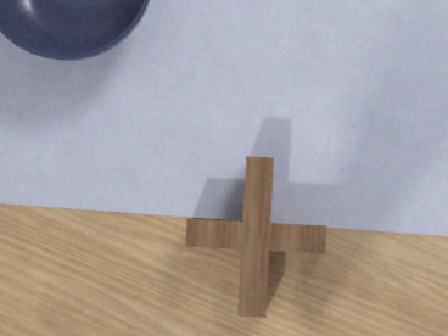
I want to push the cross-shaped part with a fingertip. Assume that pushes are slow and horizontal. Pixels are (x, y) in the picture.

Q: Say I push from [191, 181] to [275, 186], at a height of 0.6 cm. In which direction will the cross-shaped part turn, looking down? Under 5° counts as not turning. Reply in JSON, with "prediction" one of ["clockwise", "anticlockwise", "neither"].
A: {"prediction": "clockwise"}
